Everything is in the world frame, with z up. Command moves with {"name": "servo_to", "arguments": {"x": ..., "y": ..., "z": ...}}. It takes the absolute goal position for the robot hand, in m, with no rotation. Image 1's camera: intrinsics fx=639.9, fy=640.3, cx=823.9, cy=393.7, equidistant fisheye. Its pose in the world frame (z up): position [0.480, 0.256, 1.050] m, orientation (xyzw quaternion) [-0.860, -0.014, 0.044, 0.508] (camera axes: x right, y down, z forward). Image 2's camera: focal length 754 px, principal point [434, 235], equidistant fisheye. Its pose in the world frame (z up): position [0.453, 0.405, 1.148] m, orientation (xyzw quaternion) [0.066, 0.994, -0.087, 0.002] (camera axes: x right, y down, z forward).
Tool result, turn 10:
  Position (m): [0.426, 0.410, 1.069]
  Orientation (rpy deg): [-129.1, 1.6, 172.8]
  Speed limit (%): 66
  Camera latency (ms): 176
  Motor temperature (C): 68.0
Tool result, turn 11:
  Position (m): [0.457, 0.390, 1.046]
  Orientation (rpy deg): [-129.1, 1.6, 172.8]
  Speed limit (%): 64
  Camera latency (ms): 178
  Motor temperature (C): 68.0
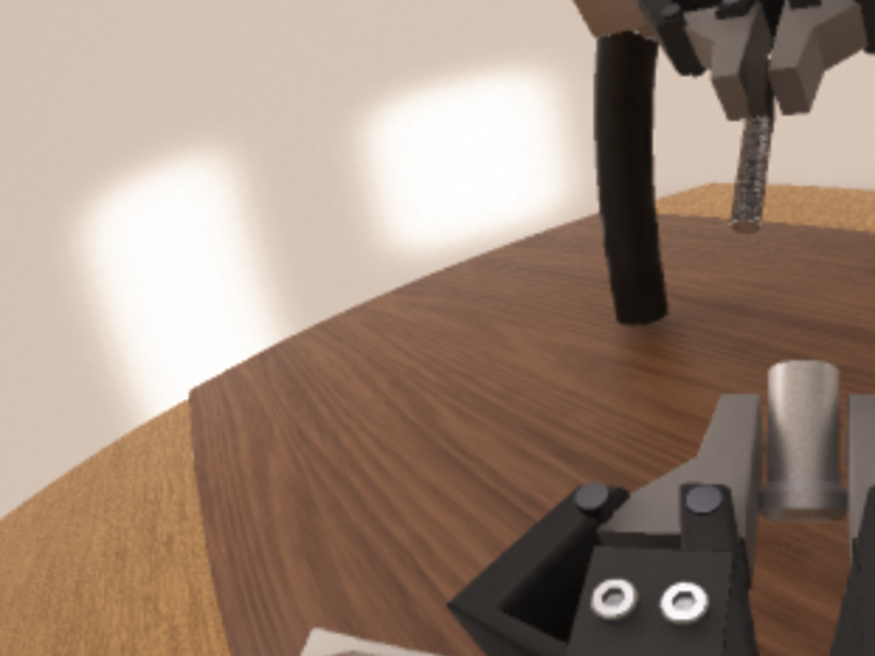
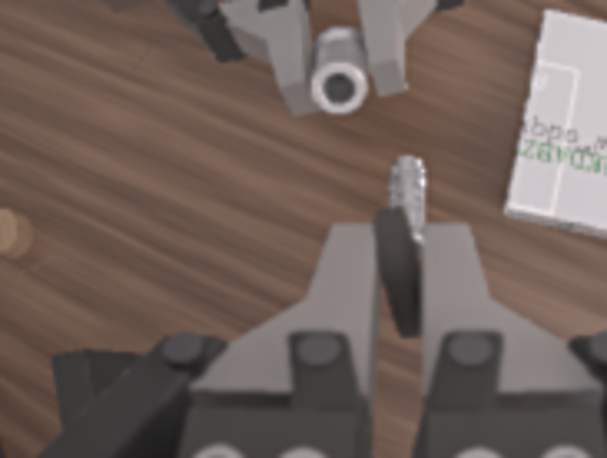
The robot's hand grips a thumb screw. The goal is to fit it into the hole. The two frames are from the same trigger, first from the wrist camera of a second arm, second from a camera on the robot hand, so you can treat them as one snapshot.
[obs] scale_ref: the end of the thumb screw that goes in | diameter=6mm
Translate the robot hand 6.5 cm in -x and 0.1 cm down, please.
{"name": "servo_to", "arguments": {"x": 0.392, "y": 0.390, "z": 1.045}}
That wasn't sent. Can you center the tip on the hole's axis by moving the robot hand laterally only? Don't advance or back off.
{"name": "servo_to", "arguments": {"x": 0.469, "y": 0.386, "z": 1.050}}
